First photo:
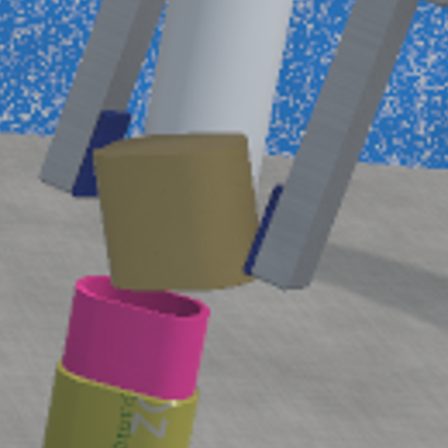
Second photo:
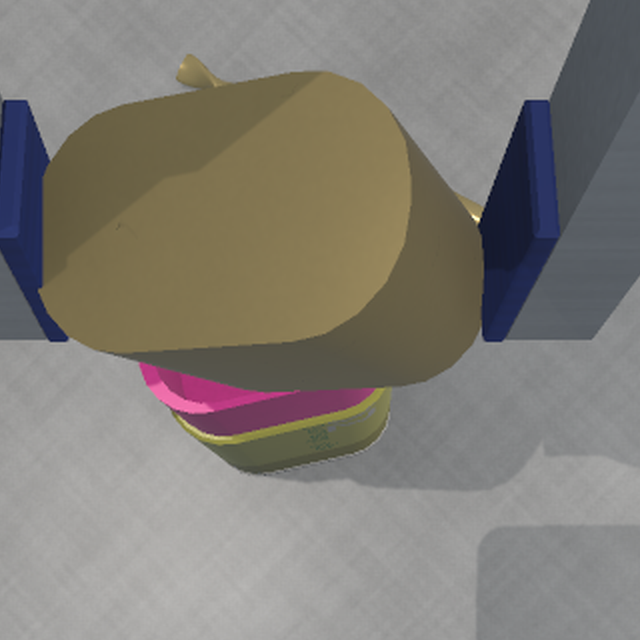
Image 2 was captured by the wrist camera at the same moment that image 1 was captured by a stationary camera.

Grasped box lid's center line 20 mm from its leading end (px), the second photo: (266, 255)
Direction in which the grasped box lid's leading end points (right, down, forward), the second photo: [0.41, -0.01, 0.91]

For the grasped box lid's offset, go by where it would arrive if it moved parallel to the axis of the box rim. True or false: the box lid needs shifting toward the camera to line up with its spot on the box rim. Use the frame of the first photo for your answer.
False

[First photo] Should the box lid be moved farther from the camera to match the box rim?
Yes
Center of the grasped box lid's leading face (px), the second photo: (332, 294)
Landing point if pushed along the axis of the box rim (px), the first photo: (182, 307)
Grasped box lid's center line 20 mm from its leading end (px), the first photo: (176, 199)

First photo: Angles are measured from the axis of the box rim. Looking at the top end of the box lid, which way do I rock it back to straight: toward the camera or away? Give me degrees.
Toward the camera, 4.4°

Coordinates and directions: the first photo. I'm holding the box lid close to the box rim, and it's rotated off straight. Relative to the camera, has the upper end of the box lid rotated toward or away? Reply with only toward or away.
away
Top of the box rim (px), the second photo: (260, 330)
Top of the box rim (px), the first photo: (142, 297)
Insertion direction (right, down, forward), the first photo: [-0.13, 0.95, 0.29]
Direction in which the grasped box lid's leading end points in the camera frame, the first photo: [0.16, 0.97, 0.16]

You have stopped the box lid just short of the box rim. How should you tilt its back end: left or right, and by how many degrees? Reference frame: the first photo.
Right, 17.9°

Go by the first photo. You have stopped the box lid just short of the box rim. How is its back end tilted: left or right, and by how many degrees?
Left, 17.9°
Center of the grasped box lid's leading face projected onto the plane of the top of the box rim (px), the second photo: (335, 311)

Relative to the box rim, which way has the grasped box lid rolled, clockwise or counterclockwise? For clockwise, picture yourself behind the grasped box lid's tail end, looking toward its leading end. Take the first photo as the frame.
Clockwise
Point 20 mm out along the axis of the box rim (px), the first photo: (156, 221)
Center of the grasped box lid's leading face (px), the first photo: (187, 278)
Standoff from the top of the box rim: 7.8 mm
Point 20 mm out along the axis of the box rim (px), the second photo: (239, 285)

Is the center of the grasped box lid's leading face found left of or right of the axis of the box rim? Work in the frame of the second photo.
Right

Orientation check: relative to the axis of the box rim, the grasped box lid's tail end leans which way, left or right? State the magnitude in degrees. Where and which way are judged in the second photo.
18.3° left
